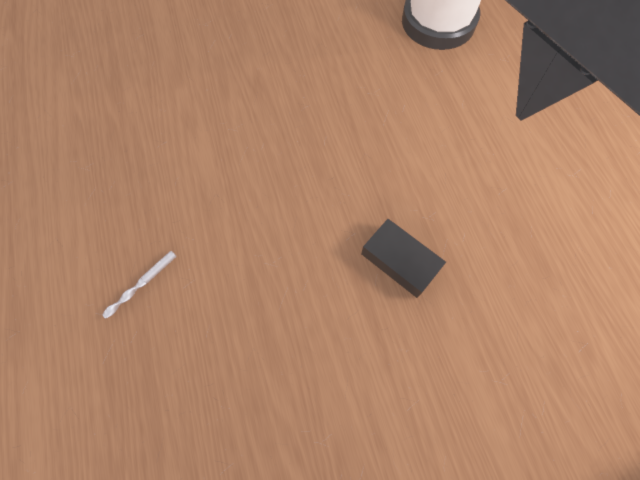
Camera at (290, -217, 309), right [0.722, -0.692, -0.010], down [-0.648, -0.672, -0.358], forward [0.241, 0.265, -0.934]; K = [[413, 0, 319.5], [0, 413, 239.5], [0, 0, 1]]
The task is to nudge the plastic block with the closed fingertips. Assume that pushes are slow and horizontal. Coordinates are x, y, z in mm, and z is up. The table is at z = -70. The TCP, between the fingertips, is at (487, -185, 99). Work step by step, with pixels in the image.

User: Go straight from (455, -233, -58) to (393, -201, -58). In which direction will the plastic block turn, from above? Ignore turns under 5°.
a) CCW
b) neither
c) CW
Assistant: Center of mass: (402, 257)
Path: (466, 278) to (394, 299)
Looking along the push, its line passes 35 mm left of the center of mass.
Pushing on the left turns it clockwise.
Answer: c
